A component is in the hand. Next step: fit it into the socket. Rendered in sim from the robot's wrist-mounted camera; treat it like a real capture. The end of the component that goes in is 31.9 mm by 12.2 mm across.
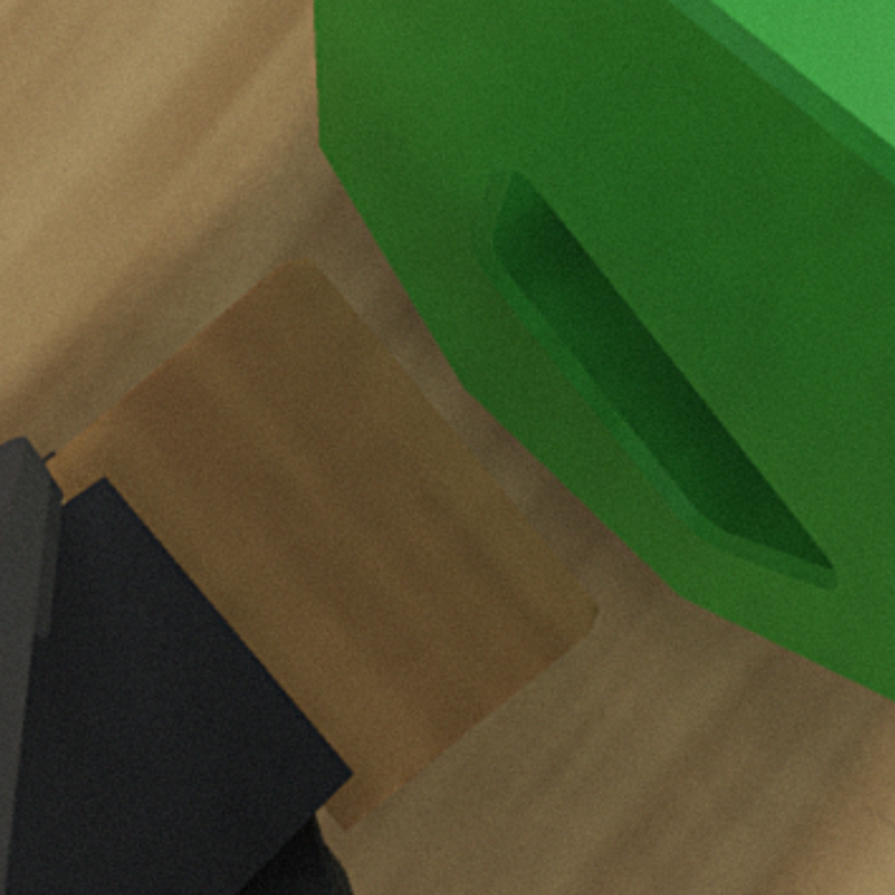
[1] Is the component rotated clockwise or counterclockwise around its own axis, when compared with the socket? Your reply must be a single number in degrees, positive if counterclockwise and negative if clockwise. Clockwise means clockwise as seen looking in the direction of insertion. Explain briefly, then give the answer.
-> Across its tip, its midline runs from [303, 271] to [575, 600]
Matched to the socket, that would run from [304, 269] to [571, 599]
So it's rolled about 3° counterclockwise
So: 3
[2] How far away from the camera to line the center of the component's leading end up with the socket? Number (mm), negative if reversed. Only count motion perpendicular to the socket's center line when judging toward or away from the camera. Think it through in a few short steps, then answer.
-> Tip at [440, 436], socket at [631, 389]
Gap along the axis ≈ 11.1 mm
Pushed straight in, it lands at [559, 333]
Its miss has a component of 15.4 px farther from the camera
Scale that way ≈ 5.7 px/mm
Offset = 15.4 / 5.7 = 2.7 mm
So: -2.7
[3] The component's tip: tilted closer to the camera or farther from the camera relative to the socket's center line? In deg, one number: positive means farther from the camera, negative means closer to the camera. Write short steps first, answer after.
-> If it were straight, the component would be seen about 74° from end-on
It's seen about 81° from end-on
Its rear end leans 81 - 74 = 7° farther from the camera, so its tip points closer to the camera
So: -7
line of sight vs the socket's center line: 68 degrees
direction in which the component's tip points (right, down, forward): [0.76, -0.64, -0.07]
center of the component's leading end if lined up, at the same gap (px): [508, 495]
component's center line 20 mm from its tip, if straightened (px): [221, 625]
